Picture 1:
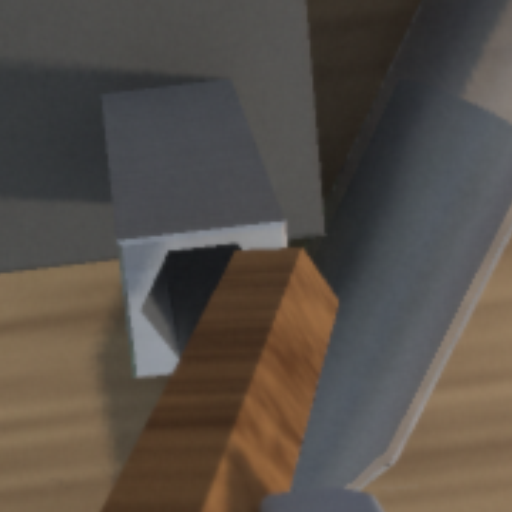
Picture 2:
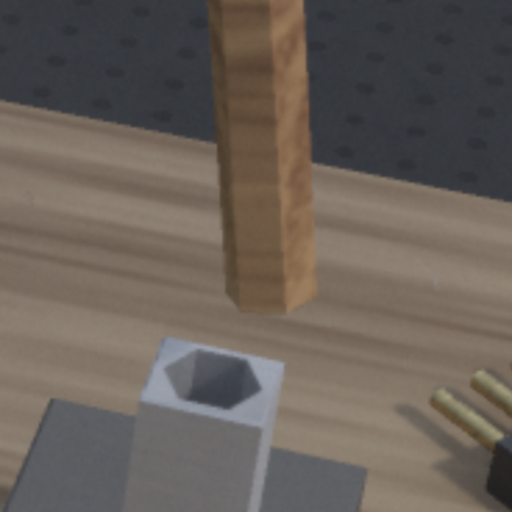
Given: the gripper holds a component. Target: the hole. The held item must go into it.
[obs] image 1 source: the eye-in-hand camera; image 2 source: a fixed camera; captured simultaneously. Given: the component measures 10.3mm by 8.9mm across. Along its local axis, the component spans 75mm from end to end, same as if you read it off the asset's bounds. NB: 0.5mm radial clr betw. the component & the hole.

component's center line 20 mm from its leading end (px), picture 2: (262, 131)
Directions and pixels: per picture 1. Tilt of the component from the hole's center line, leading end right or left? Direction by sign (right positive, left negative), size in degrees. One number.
11
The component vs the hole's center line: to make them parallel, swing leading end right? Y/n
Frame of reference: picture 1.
no
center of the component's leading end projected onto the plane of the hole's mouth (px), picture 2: (258, 370)
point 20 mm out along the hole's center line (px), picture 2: (236, 233)
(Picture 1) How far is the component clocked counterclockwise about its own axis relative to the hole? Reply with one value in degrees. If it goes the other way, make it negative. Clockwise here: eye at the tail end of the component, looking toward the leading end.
-1
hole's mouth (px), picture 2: (212, 379)
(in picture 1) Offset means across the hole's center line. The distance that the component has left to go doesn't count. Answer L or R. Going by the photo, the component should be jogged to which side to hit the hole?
L
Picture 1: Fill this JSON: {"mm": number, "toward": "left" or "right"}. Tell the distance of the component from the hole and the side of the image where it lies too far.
{"mm": 5.1, "toward": "right"}
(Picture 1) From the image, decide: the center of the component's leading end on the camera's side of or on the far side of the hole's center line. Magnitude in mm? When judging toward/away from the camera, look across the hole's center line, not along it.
2.7 mm to the camera's side
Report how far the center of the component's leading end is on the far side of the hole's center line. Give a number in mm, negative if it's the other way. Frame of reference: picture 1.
-2.7
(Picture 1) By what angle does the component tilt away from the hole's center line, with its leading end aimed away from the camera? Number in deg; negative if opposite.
9
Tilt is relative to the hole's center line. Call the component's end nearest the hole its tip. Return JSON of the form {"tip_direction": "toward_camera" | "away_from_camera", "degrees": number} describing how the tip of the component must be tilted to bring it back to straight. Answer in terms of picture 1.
{"tip_direction": "toward_camera", "degrees": 9}
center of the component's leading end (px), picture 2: (271, 296)
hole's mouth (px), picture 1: (208, 302)
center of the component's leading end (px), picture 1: (273, 302)
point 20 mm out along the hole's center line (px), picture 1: (231, 402)
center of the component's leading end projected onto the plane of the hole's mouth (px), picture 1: (259, 257)
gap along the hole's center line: 10.3 mm
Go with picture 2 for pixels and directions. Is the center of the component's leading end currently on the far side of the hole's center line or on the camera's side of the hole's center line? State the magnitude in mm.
2.9 mm to the far side
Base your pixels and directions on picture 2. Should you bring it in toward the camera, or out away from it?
In toward the camera
